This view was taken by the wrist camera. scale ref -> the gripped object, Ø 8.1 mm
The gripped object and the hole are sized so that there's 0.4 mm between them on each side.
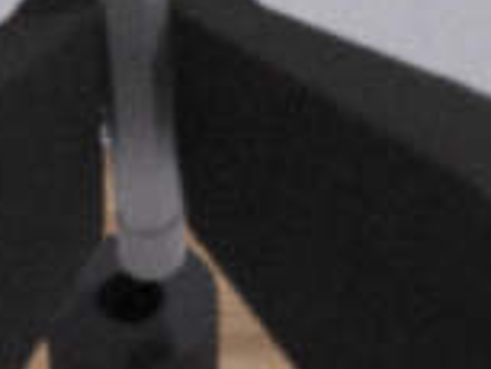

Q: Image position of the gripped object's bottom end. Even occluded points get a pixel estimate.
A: (152, 257)
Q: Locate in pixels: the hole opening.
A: (129, 296)
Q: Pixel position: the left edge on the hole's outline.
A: (95, 299)
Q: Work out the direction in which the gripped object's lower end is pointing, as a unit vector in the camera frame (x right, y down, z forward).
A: [0.07, 0.76, 0.65]
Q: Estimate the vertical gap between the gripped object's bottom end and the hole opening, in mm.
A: 6.9
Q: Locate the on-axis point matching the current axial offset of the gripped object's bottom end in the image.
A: (127, 259)
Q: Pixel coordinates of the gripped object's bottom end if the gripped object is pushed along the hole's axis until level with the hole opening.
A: (154, 294)
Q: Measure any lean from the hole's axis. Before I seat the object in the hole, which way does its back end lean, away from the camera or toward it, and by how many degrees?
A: Toward the camera, by 6 degrees.
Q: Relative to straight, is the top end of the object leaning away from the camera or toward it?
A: It leans 6 degrees toward the camera.
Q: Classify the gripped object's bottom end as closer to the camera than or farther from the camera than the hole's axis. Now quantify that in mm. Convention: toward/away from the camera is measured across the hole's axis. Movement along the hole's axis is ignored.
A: 0.1 mm farther
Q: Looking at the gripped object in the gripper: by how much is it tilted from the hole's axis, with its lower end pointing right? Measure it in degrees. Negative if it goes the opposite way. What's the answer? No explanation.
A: 1
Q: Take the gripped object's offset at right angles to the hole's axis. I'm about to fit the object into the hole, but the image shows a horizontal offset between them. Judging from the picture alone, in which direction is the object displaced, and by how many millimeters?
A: Right, 3.2 mm.
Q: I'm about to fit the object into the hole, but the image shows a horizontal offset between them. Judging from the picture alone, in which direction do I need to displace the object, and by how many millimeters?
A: Left, 3.2 mm.
